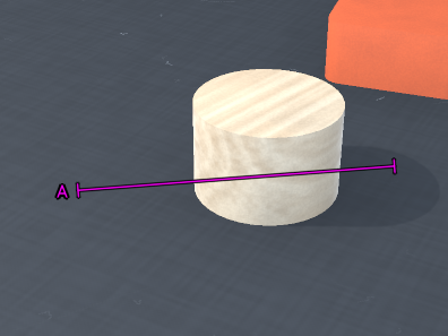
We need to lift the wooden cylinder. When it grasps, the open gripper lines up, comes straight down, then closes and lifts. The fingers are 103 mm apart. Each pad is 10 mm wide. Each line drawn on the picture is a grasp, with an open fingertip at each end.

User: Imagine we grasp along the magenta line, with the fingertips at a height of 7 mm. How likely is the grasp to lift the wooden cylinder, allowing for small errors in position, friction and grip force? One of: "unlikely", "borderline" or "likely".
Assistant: likely
